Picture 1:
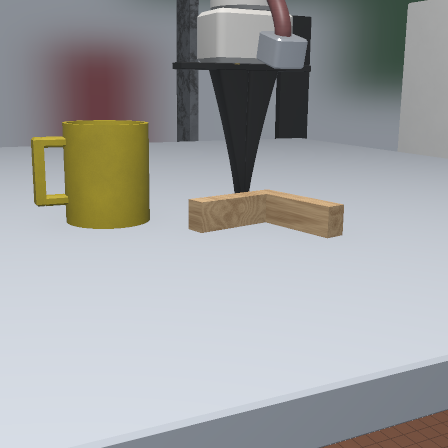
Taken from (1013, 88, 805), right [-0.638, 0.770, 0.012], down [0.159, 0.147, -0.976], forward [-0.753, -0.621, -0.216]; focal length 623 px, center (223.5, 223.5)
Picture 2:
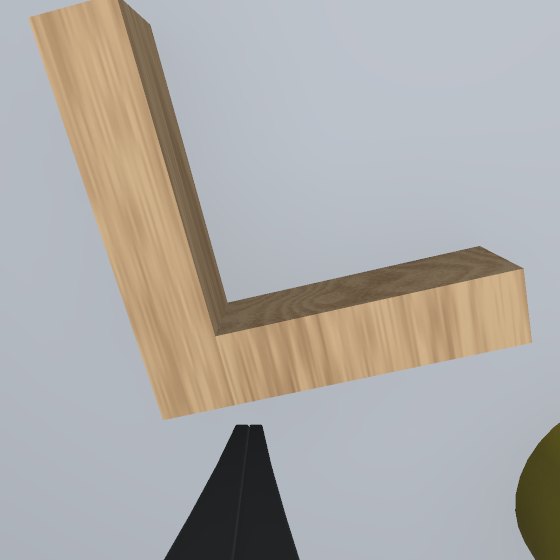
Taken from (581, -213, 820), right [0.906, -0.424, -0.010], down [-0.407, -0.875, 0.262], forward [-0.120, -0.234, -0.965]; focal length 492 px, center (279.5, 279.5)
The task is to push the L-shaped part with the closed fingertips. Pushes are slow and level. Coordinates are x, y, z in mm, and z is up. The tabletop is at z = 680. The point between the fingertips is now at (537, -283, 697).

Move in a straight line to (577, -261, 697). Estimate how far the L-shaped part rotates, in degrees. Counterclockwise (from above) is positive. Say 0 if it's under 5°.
18
